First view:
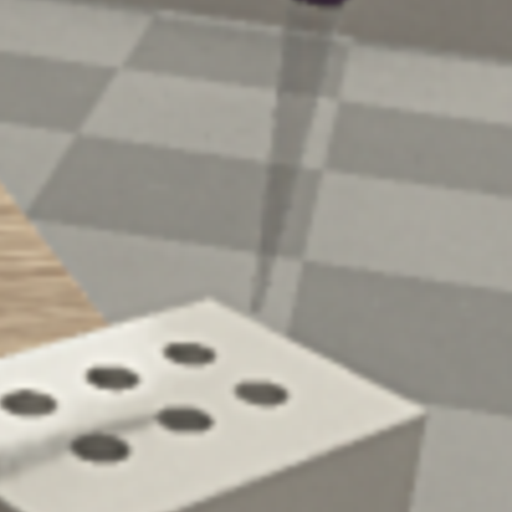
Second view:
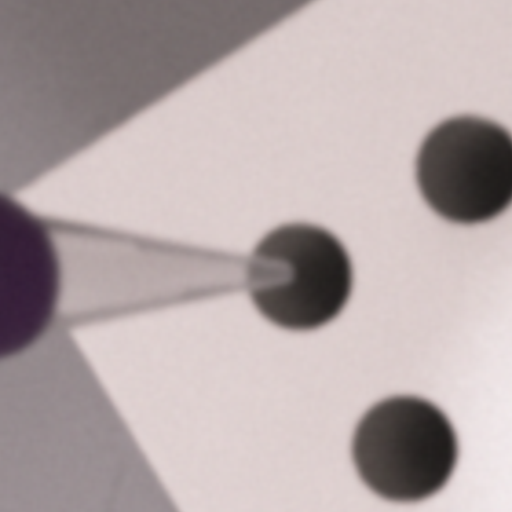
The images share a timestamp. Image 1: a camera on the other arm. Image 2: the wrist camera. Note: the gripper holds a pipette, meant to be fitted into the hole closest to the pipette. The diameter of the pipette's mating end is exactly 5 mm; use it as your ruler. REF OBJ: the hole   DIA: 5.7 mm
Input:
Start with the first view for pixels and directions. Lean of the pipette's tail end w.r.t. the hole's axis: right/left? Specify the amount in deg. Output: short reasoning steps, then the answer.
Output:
Leading end at (255, 311)
20 mm back along its center line: (294, 111)
If it were straight, that would be at (280, 113)
The difference has a component of 13.3 px right
At about 10.8 px/mm, that's 13.3 / 10.8 = 1.2 mm
Its tail end leans asin(1.2 / 20) = 3° that way, so its leading end points left
Answer: right, 3 deg

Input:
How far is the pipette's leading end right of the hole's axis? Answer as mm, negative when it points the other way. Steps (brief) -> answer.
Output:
Leading end at (255, 311), hole at (261, 393)
Gap along the axis ≈ 8.8 mm
Pushed straight in, it lands at (245, 392)
Its miss has a component of 16.2 px left
Scale that way ≈ 10.09 px/mm
Offset = 16.2 / 10.09 = 1.6 mm
Answer: -1.6

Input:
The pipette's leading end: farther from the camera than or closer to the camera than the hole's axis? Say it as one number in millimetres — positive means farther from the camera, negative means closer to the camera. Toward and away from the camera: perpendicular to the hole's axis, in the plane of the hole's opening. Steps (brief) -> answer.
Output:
The first view: leading end at (255, 311), hole at (261, 393)
The second view: leading end at (283, 272), hole at (299, 276)
Let g be the gap along the axis, d the offset away from the first view's camera, and s the offset to the right in the first view
s ≈ -1.6 mm
In the first view it looks 7.8 mm out along the axis: 0.9 g + 0.44 d = 7.8
In the second view it looks 0.0 mm across the axis (down is positive): 0.99 d - 0.1 s = 0.0
Solving: g = 8.7 mm, d = -0.2 mm
Answer: -0.2

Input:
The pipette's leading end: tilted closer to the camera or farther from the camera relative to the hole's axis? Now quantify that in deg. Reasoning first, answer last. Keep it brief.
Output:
Leading end at (255, 311)
20 mm back along its center line: (294, 111)
If it were straight, that would be at (280, 113)
The difference has a component of 4.9 px farther from the camera
At about 3.19 px/mm, that's 4.9 / 3.19 = 1.5 mm
Its tail end leans asin(1.5 / 20) = 4° that way, so its leading end points closer to the camera
Answer: closer, 4 deg
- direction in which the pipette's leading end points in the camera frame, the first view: [-0.18, 0.92, 0.35]
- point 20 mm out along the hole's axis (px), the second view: (178, 253)
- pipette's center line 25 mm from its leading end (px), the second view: (57, 274)
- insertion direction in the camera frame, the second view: [0.08, -0.06, 1.00]
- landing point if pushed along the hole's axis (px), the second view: (329, 281)
